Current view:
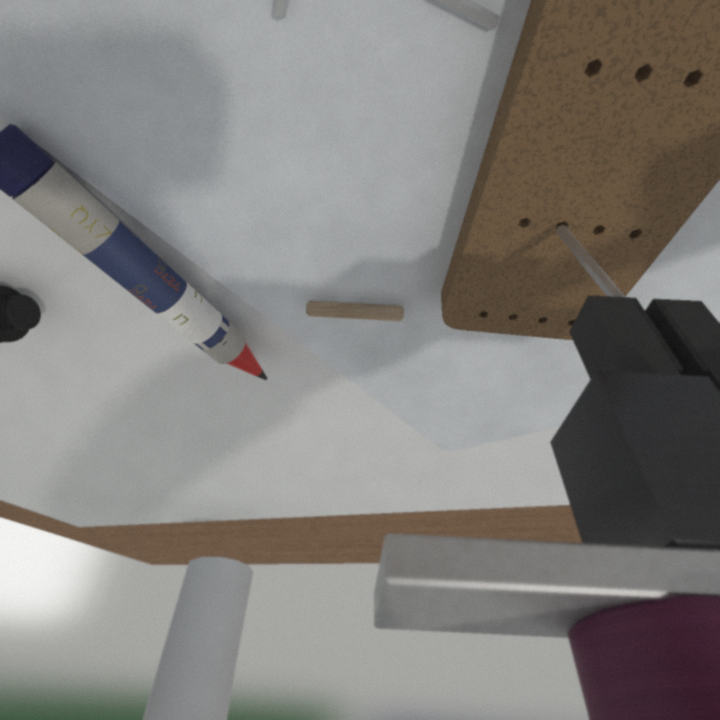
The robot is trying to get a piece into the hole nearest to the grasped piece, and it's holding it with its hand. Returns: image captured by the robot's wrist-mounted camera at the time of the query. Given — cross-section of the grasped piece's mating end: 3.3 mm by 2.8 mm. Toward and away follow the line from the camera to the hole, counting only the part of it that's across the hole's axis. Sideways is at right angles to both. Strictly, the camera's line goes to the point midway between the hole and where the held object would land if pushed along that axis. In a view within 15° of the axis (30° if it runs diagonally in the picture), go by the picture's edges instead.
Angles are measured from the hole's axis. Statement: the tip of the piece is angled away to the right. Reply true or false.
false

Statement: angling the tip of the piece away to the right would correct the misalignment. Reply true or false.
true

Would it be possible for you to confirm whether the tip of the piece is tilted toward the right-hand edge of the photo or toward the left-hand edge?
It is tilted toward the left-hand edge.

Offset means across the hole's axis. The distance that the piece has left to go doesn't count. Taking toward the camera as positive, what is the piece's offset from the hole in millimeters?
1 mm

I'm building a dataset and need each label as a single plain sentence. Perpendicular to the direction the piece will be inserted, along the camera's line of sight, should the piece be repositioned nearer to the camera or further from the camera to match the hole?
It should be repositioned further from the camera.

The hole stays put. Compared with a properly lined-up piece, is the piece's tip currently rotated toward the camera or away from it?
The tip is rotated 2° away from the camera.

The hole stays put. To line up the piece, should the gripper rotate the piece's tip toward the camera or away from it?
Rotate the tip 2° toward the camera.

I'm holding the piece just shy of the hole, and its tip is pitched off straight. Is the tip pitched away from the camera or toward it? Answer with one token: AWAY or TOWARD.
AWAY
